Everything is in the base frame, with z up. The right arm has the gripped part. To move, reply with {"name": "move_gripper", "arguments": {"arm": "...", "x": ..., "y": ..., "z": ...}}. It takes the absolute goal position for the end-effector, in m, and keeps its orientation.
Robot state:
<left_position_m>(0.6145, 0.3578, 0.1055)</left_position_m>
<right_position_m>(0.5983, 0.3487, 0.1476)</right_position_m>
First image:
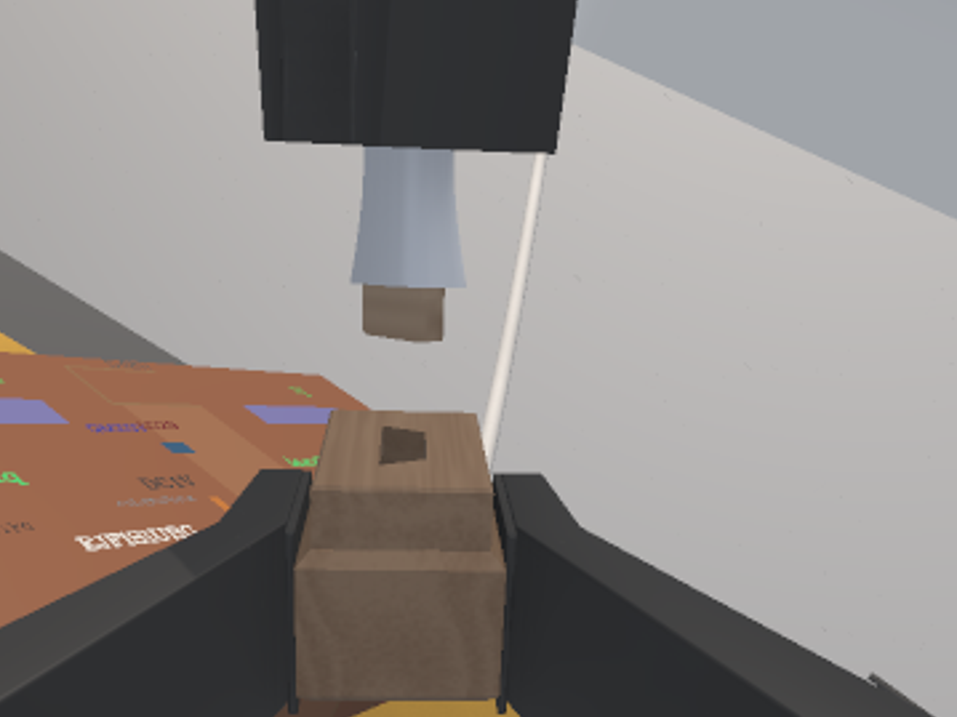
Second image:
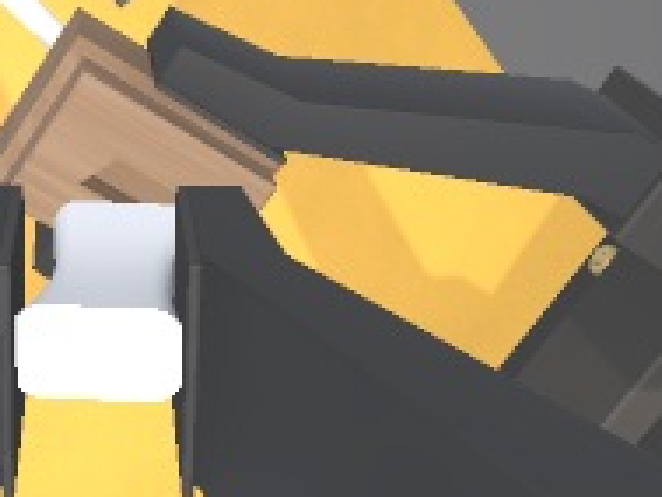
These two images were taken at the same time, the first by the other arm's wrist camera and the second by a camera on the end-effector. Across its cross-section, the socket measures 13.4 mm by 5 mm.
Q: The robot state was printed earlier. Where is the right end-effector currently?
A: (0.5983, 0.3487, 0.1476)
